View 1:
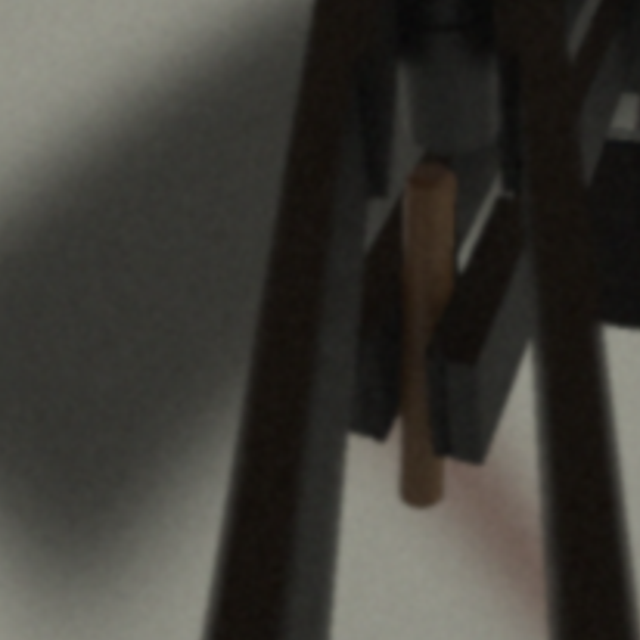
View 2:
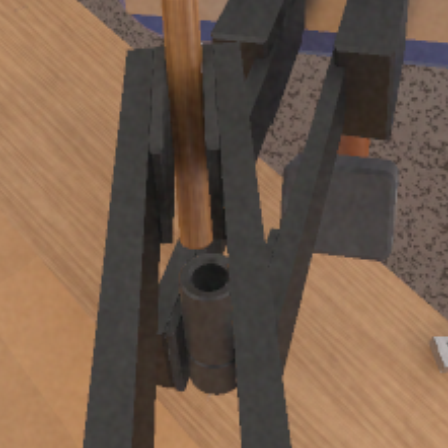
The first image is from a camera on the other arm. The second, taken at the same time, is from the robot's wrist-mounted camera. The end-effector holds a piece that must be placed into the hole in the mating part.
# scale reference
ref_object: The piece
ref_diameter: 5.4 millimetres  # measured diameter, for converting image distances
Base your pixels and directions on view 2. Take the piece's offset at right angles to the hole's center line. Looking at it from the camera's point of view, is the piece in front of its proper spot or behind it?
behind
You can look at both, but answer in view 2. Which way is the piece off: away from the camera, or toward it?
away
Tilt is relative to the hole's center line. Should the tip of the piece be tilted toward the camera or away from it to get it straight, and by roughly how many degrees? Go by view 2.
Away from the camera, 14°
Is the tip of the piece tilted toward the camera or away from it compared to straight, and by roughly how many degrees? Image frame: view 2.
Toward the camera, 14°
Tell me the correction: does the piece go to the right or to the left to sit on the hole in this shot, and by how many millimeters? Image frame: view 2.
To the right, 1.5 millimeters
